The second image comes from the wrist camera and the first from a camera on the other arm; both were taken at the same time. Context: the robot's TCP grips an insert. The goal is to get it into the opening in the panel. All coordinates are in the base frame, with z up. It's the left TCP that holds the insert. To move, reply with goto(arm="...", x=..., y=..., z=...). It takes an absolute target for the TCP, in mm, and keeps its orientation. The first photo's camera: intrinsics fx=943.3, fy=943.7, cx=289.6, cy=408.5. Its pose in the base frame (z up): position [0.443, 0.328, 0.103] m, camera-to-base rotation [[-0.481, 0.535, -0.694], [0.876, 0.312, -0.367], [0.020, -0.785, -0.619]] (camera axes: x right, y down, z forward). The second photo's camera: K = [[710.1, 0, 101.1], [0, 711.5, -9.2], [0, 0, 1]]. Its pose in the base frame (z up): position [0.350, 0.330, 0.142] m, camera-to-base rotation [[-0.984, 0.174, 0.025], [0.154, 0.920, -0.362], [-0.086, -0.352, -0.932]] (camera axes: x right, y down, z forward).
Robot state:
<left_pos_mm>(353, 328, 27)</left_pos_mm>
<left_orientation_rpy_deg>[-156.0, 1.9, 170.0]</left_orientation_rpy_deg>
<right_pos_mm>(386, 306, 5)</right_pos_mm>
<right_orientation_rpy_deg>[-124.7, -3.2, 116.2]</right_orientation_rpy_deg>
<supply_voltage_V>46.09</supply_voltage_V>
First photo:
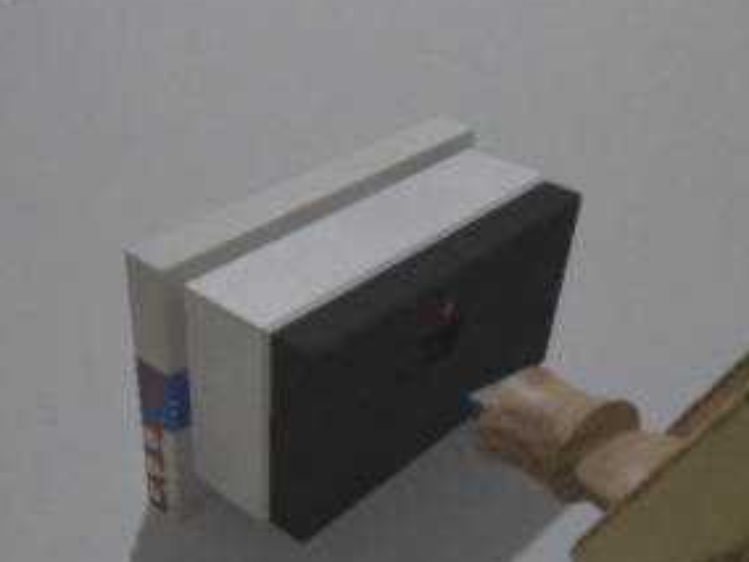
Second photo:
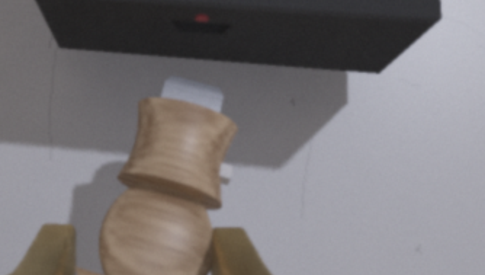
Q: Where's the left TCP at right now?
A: (353, 328, 27)
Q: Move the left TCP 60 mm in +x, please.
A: goto(arm="left", x=413, y=328, z=27)
